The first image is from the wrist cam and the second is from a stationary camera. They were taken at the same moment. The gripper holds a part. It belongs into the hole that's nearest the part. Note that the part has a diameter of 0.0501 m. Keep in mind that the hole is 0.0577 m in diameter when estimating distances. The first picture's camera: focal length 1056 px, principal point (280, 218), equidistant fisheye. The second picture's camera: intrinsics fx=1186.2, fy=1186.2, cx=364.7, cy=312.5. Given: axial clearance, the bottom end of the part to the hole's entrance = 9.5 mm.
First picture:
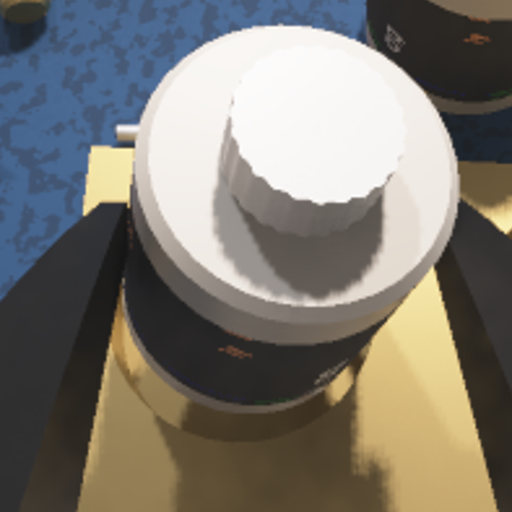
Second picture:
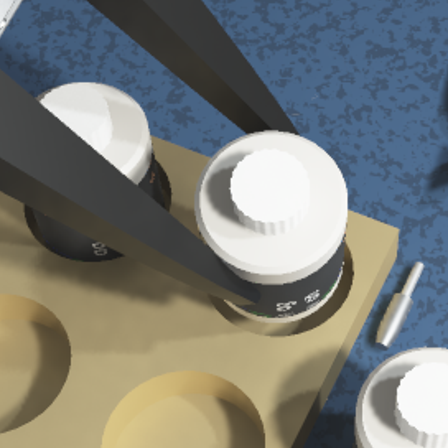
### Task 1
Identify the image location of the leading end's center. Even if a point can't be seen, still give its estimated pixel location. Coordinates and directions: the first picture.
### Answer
(244, 295)

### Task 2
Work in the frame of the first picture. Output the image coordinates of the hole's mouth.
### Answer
(240, 306)

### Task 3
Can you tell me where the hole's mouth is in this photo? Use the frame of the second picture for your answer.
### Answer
(278, 269)

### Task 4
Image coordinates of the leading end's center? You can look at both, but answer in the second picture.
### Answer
(276, 260)

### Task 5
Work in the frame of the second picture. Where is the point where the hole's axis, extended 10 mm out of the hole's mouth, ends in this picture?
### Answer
(277, 256)

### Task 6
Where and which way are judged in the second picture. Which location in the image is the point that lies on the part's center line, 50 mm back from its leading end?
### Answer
(272, 213)

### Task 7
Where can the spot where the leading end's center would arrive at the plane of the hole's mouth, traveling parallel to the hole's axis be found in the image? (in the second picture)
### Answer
(277, 273)

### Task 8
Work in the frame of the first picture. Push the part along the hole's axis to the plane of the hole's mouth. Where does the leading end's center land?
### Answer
(247, 306)

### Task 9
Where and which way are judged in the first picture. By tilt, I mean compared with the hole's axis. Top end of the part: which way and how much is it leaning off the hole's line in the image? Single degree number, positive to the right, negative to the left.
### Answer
12°

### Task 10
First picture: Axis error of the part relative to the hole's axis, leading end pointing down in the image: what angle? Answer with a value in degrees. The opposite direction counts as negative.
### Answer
5

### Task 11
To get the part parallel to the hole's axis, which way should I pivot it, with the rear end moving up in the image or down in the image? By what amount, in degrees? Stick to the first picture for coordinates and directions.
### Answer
Down, 5°

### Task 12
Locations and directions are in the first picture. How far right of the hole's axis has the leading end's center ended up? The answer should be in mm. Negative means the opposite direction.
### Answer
1.6

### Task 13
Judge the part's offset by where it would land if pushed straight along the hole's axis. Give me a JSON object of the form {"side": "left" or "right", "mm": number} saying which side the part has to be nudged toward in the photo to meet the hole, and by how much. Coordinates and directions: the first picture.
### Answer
{"side": "left", "mm": 1.6}
